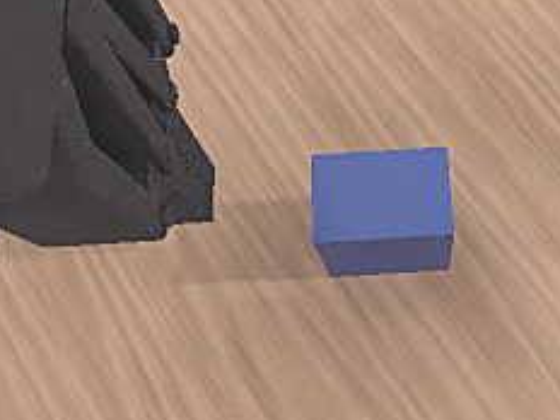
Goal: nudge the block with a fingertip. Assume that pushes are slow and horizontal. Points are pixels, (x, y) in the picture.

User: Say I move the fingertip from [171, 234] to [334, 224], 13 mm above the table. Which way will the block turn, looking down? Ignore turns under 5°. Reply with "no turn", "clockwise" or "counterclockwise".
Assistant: no turn

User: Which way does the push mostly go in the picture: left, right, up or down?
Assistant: right
